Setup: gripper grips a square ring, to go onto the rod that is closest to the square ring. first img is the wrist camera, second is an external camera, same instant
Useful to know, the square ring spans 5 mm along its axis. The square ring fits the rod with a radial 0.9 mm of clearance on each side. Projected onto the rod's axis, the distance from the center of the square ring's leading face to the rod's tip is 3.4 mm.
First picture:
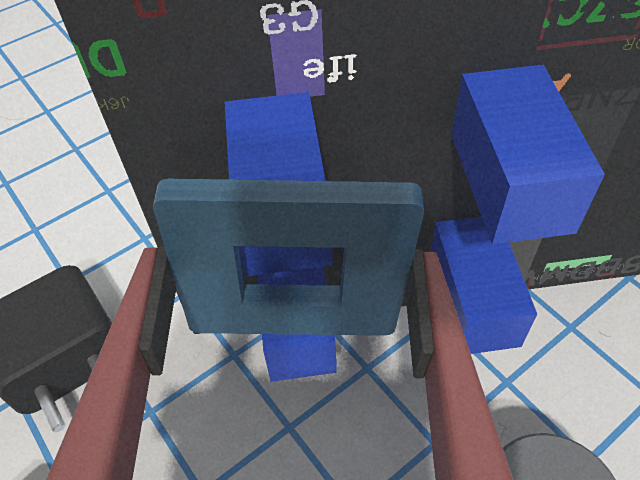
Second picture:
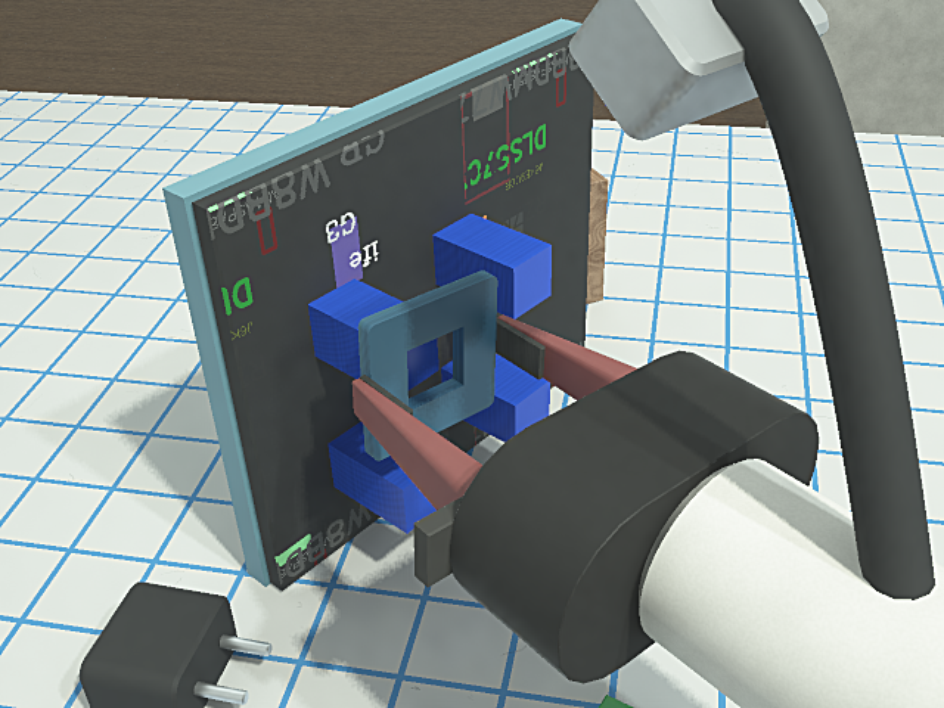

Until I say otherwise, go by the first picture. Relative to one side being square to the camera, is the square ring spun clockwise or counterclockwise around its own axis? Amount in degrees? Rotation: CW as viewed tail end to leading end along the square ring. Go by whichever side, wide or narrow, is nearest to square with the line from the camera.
counterclockwise, 2 degrees

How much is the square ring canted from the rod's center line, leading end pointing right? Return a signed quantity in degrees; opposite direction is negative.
8

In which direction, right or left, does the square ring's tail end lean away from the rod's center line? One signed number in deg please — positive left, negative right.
8

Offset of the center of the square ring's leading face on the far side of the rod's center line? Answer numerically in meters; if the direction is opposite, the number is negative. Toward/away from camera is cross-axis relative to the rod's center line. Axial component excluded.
0.0000

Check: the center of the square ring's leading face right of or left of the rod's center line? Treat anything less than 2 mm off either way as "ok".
ok

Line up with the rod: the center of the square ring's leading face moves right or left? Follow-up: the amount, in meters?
left, 0.0010 m

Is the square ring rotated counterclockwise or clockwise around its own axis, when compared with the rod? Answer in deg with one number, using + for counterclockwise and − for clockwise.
-3
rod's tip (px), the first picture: (285, 244)
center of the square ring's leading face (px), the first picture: (291, 256)
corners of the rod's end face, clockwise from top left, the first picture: (231, 221), (330, 208), (332, 265), (245, 276)
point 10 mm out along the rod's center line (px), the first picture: (290, 283)
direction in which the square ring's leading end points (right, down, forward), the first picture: [0.00, -0.80, 0.60]
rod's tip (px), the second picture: (415, 358)
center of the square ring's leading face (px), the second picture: (425, 361)
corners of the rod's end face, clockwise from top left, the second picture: (389, 346), (435, 317), (439, 370), (394, 400)
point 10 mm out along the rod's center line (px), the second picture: (438, 370)
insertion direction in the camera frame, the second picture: [-0.75, -0.37, 0.56]
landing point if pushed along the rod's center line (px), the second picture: (417, 357)
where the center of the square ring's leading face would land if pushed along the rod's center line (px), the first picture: (290, 244)

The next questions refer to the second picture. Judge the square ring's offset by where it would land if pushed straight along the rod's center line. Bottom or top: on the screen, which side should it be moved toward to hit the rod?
bottom
